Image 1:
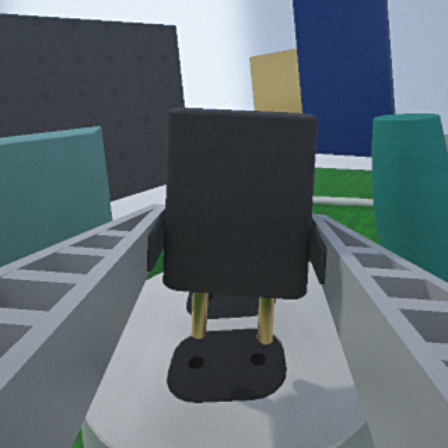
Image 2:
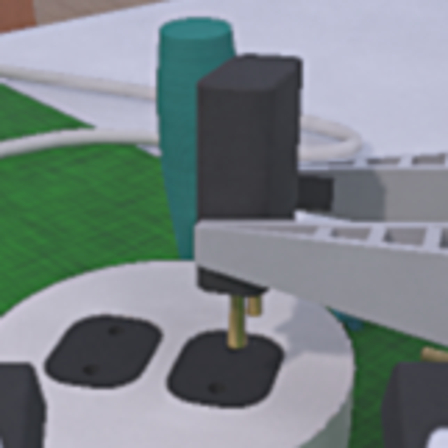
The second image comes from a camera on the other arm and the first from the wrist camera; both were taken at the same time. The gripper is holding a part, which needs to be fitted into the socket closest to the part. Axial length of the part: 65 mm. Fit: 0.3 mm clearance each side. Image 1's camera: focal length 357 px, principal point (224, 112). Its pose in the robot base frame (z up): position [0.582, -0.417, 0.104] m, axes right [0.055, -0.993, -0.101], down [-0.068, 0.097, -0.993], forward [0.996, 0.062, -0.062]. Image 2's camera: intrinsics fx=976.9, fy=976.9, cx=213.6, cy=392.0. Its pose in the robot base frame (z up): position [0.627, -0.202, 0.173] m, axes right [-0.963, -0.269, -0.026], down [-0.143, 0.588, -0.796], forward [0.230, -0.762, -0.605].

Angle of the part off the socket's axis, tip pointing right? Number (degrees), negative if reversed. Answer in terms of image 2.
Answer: -2

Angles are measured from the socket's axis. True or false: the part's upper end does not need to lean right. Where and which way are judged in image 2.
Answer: true

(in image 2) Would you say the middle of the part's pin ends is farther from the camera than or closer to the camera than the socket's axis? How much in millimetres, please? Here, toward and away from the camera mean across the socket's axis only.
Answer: Farther, 1.3 mm

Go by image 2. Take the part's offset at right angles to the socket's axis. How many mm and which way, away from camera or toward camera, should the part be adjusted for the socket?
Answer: 1.3 mm toward the camera.

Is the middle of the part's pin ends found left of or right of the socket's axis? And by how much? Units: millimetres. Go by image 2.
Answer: Right, 5.4 mm

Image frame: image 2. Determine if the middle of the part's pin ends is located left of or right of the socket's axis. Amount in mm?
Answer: Right, 5.4 mm

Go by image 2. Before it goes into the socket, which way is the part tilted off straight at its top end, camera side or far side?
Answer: Far side

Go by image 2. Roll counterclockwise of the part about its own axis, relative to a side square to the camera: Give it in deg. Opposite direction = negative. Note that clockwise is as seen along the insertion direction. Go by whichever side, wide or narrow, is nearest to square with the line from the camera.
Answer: -13
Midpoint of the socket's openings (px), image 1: (226, 360)
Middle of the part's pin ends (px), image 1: (231, 337)
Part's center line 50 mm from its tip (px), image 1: (240, 166)
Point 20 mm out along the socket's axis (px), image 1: (220, 297)
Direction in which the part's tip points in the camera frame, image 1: [-0.05, 1.00, 0.06]
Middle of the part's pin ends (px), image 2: (246, 329)
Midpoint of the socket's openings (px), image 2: (226, 366)
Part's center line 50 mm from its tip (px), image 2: (251, 136)
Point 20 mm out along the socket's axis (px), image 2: (224, 302)
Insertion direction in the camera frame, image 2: [0.03, 0.80, 0.60]
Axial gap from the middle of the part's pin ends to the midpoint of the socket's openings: 10.8 mm
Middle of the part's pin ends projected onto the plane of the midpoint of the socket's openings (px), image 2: (246, 363)
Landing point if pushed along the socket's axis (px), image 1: (235, 373)
